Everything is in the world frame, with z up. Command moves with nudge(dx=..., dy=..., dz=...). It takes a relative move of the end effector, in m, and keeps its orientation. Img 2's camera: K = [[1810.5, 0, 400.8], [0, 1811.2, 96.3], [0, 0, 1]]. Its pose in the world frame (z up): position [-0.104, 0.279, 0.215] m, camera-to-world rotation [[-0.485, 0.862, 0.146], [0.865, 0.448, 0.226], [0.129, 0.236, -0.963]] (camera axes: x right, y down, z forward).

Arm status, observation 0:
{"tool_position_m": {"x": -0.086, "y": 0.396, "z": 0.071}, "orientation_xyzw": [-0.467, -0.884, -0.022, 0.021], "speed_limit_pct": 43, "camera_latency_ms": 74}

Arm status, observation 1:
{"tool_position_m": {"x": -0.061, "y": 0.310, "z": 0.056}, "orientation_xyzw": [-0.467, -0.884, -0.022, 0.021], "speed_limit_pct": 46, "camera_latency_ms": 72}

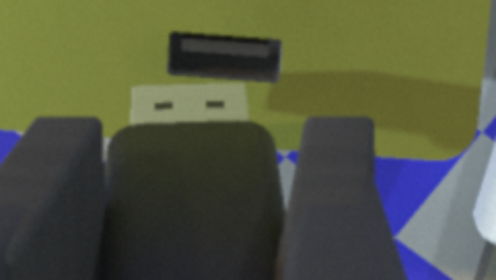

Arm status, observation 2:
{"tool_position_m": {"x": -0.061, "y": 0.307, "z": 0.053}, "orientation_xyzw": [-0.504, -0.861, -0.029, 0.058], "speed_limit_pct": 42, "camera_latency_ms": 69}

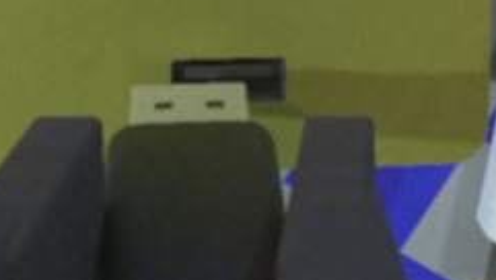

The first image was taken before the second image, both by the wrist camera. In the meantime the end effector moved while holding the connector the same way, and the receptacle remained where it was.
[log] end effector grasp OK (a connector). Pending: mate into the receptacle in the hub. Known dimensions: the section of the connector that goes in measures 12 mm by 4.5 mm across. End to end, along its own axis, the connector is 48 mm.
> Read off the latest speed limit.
42%

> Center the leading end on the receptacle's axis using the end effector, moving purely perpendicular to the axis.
nudge(dx=-0.003, dy=0.003, dz=0.000)
